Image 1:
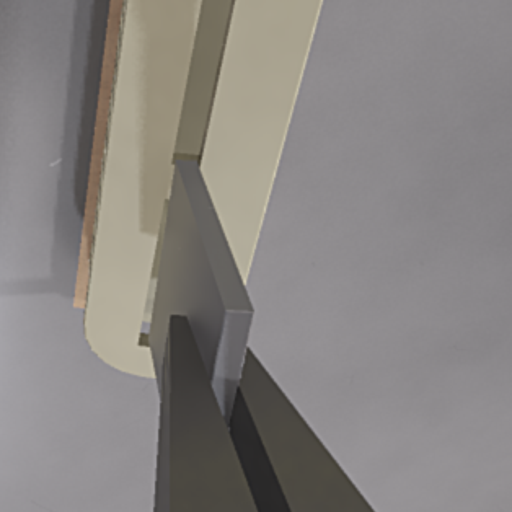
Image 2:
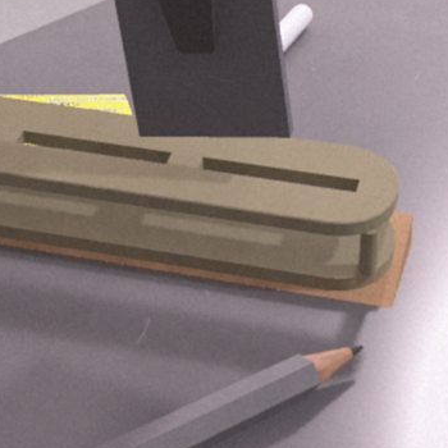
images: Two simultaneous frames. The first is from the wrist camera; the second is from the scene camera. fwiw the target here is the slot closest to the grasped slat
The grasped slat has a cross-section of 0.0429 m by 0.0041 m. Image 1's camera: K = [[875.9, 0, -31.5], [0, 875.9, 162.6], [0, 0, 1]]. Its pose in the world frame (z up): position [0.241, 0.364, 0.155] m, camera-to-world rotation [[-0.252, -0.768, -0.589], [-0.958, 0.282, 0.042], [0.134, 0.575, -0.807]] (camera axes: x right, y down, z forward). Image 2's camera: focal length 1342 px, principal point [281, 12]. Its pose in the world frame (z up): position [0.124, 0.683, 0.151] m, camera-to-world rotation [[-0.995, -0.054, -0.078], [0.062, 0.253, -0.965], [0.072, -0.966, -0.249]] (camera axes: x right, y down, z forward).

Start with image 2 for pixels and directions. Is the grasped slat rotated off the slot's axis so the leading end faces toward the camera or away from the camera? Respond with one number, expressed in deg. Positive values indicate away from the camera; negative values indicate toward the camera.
-8
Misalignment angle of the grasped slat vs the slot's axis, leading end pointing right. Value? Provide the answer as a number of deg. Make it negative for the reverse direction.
+7
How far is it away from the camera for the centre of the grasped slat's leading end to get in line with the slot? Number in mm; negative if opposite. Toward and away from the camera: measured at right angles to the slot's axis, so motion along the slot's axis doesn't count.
-3
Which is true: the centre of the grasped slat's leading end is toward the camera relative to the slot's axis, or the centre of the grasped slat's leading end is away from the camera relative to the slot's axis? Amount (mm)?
Away, 3 mm
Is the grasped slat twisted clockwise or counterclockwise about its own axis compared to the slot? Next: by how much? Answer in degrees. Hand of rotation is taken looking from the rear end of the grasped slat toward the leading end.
0°
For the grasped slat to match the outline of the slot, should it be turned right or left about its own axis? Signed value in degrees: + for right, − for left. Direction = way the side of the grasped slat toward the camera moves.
0
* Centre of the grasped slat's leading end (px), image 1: [171, 254]
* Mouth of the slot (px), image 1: [163, 278]
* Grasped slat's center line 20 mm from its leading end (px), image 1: [186, 313]
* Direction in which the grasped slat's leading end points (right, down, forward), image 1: [0.06, -0.45, 0.89]
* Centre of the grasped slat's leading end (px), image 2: [215, 133]
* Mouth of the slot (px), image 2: [278, 174]
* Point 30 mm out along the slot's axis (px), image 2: [278, 85]
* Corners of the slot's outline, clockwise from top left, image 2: [202, 156], [359, 179], [356, 193], [197, 169]
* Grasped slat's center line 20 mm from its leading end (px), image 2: [205, 68]
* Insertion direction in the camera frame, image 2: [0.00, 0.85, 0.53]
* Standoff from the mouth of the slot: 12 mm
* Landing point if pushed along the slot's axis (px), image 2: [216, 167]
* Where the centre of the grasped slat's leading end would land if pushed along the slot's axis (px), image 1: [170, 218]
